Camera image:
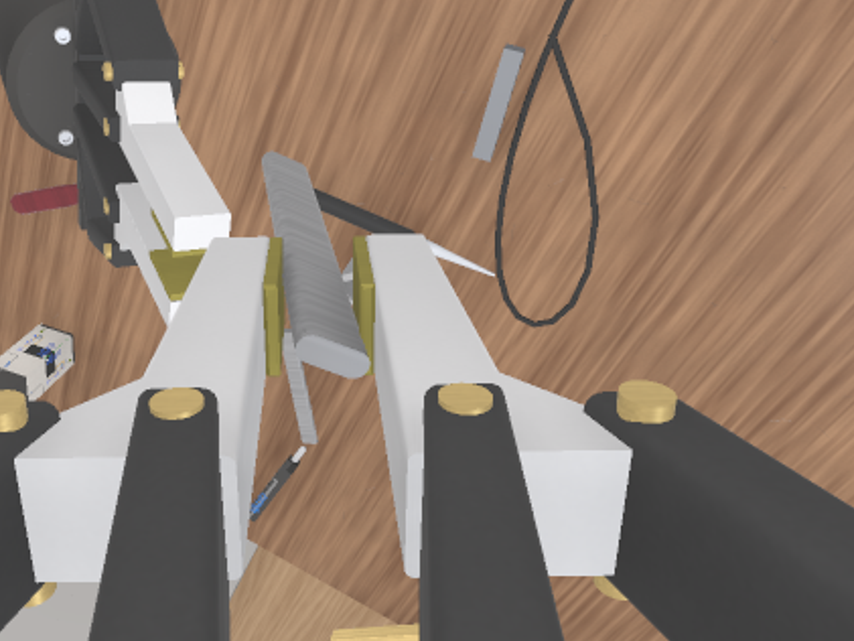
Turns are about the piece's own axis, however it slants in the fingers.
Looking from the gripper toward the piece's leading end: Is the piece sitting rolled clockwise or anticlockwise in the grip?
Clockwise
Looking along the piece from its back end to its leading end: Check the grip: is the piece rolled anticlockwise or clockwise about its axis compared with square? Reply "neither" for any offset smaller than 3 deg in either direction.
Clockwise
